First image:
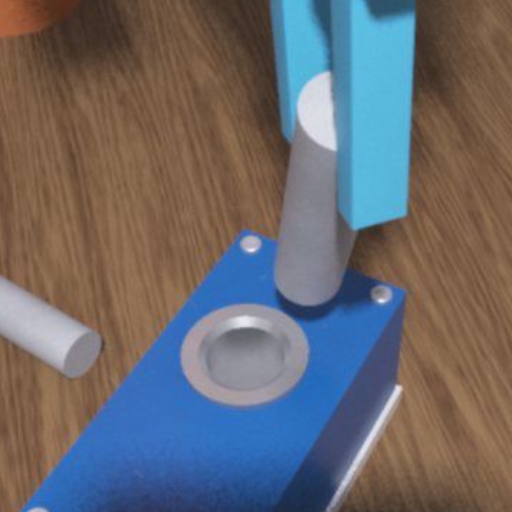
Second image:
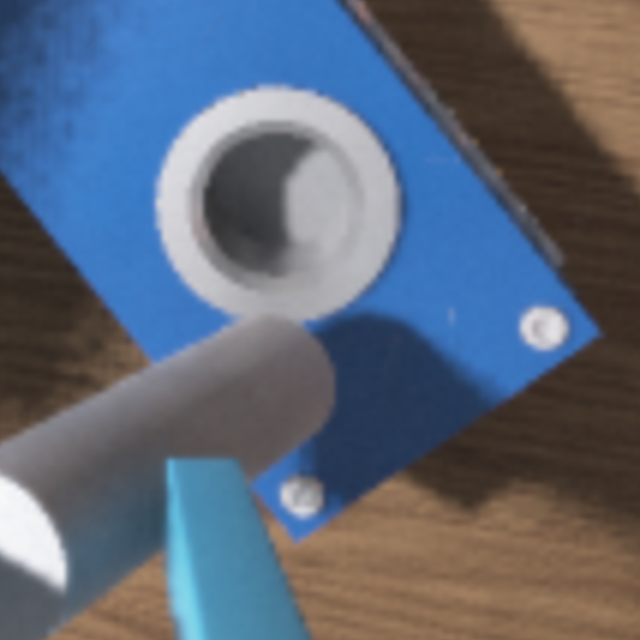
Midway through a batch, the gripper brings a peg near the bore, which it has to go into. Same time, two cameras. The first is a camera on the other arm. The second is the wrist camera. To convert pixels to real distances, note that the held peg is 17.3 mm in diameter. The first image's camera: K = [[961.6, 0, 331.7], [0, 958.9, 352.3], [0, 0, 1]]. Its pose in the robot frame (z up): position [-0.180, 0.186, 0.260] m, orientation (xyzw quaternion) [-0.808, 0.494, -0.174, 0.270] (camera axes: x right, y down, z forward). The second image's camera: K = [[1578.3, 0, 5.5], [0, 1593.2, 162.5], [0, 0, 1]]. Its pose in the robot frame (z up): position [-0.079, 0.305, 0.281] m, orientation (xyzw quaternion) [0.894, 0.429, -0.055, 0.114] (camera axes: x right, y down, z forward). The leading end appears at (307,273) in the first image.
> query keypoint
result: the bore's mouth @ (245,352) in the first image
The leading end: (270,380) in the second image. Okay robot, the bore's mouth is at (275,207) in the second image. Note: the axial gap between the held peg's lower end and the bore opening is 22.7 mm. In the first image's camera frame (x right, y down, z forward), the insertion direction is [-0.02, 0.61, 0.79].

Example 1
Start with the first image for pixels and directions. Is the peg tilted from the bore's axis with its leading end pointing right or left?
left
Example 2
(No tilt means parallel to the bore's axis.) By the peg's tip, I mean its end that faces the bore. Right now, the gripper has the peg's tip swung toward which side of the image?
Left
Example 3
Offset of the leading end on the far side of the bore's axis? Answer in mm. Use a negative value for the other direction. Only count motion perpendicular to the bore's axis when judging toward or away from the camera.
7
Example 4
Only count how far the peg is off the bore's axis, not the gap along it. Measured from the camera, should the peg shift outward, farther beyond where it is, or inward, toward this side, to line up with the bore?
Inward
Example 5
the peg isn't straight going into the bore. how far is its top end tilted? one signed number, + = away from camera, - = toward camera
-18°
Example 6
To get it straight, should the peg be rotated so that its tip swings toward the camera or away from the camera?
Toward the camera
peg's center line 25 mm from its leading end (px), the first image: (318,229)
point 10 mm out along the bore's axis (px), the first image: (242,328)
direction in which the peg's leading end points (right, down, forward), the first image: [-0.12, 0.33, 0.94]
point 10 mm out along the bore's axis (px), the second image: (273,221)
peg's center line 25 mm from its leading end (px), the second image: (193,429)
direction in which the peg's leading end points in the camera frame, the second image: [0.50, -0.11, 0.86]
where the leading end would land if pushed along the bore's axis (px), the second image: (276,334)
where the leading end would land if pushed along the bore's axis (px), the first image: (308,330)
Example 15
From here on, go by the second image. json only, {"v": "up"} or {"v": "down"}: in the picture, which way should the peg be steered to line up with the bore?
{"v": "up"}
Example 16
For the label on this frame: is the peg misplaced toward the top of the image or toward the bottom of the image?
Bottom
